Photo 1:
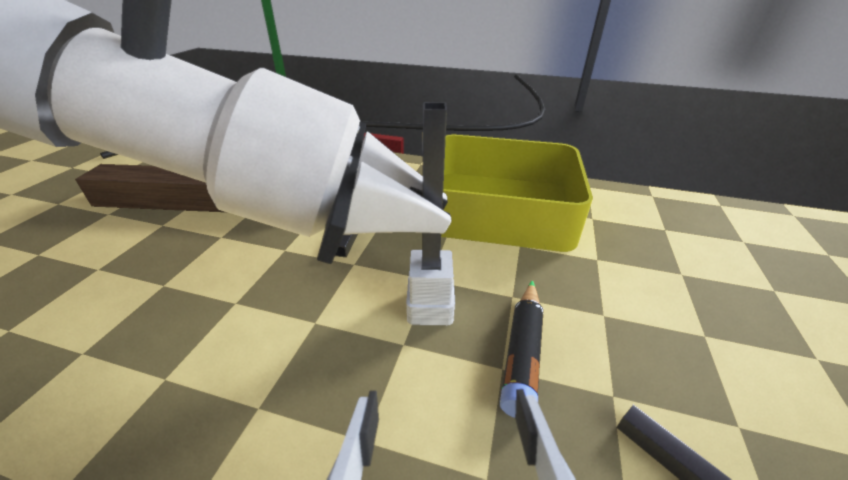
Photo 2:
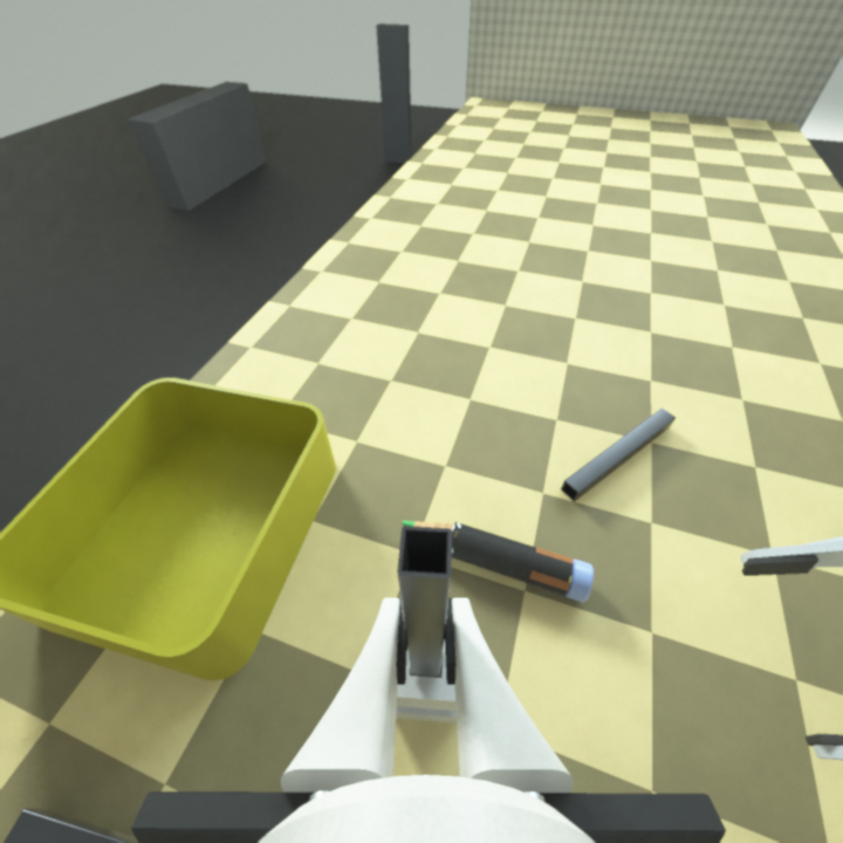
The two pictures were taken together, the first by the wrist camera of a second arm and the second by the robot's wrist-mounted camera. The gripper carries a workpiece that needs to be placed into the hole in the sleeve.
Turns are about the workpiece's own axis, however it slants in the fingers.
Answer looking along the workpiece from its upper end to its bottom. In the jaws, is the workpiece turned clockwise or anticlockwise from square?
Clockwise
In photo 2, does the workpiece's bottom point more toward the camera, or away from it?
Away
